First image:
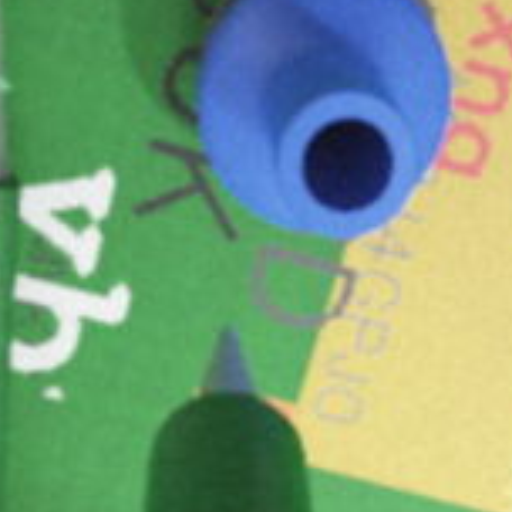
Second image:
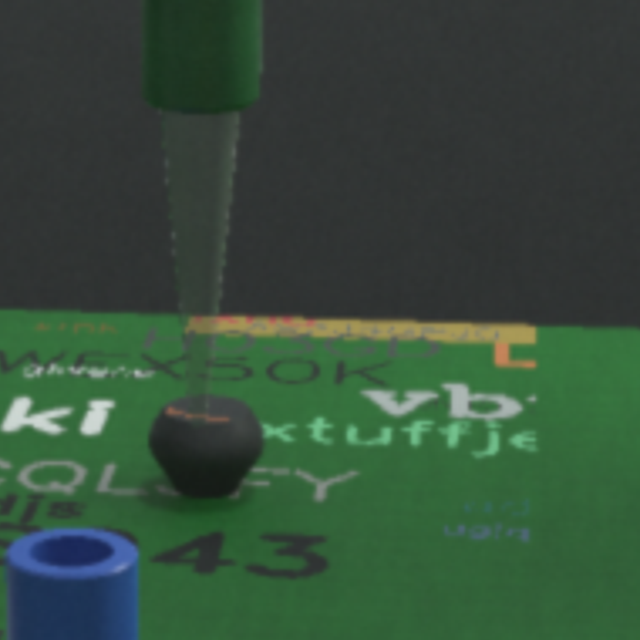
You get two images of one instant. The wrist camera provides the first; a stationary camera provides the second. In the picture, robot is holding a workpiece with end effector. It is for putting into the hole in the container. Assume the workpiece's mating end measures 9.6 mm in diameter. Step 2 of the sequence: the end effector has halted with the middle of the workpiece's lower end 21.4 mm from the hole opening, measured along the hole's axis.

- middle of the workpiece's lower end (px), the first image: [227, 334]
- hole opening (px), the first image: [347, 165]
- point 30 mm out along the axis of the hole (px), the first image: [367, 220]
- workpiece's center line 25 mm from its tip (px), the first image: [227, 407]
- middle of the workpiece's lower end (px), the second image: [198, 424]
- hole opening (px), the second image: [71, 551]
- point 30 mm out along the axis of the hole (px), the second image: [68, 329]
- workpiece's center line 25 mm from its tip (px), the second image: [199, 229]
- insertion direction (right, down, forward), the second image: [0.01, 0.96, 0.28]
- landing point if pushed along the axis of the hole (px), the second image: [198, 586]
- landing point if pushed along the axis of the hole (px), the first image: [226, 286]
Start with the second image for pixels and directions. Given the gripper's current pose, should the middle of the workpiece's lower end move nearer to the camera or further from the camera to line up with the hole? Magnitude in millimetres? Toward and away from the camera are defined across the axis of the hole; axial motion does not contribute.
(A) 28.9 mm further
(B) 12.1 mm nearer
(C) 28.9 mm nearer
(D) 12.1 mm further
D
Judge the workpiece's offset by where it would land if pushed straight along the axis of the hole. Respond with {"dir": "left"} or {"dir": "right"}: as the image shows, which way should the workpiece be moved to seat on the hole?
{"dir": "left"}
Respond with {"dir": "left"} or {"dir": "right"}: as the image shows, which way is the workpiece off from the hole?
{"dir": "right"}
